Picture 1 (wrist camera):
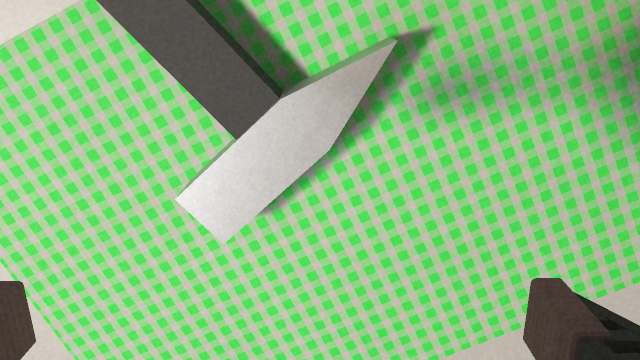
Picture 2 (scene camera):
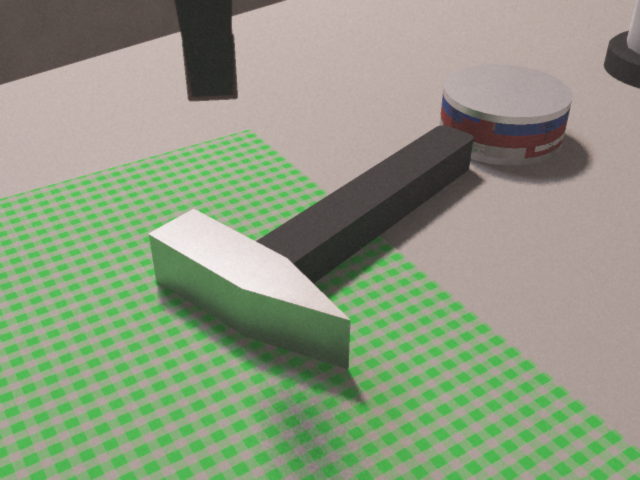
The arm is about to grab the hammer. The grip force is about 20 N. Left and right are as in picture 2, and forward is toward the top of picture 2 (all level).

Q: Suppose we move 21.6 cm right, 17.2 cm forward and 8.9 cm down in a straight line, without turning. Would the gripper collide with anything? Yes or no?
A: No
